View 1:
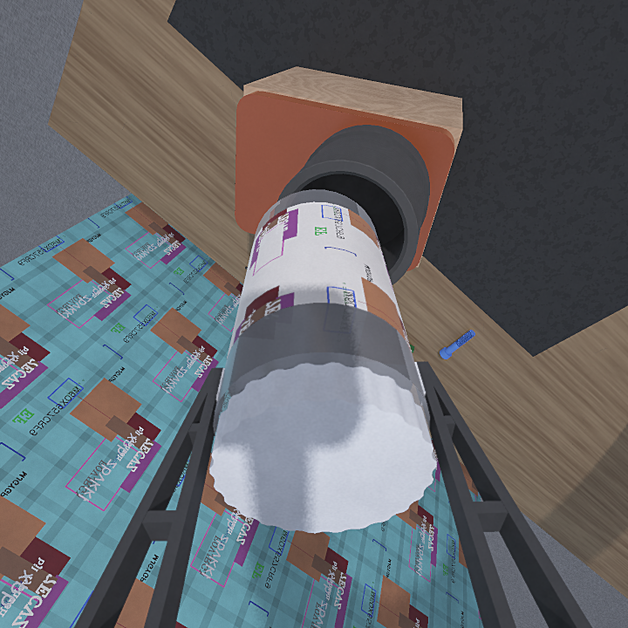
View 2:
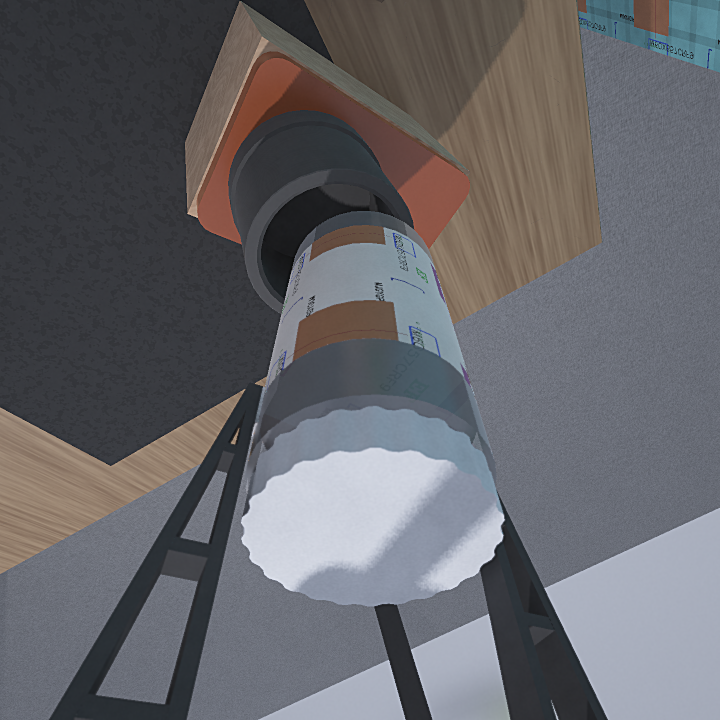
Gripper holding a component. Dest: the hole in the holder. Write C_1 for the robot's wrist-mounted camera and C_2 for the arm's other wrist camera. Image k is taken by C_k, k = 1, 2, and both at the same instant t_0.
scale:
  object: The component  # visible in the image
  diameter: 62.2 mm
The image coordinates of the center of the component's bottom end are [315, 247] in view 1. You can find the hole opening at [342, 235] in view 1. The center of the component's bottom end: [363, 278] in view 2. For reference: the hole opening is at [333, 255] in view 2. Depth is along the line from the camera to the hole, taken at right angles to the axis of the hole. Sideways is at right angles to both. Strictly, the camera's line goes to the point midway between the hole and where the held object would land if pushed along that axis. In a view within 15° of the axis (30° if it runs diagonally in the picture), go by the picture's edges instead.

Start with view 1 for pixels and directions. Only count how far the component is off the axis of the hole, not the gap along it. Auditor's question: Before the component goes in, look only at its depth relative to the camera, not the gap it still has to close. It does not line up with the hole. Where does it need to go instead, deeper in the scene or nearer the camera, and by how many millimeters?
Nearer the camera, 5 mm
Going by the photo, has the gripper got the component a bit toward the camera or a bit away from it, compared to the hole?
A bit away from the camera, 5 mm.
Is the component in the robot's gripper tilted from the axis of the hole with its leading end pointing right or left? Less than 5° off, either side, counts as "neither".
left
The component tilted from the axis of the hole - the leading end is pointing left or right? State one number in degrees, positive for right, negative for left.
-15
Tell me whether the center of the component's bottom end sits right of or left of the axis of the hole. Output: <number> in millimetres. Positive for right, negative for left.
-9
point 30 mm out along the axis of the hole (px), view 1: [329, 262]
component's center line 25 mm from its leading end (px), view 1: [316, 273]
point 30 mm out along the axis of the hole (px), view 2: [349, 292]
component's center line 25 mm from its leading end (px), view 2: [364, 307]
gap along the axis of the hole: 16 mm
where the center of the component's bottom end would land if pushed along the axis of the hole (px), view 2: [353, 259]
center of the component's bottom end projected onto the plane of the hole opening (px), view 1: [323, 234]
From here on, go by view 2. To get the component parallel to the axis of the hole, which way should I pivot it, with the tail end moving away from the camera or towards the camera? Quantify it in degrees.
away, 12°
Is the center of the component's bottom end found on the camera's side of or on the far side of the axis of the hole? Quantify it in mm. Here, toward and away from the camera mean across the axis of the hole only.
far side, 7 mm
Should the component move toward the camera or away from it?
toward
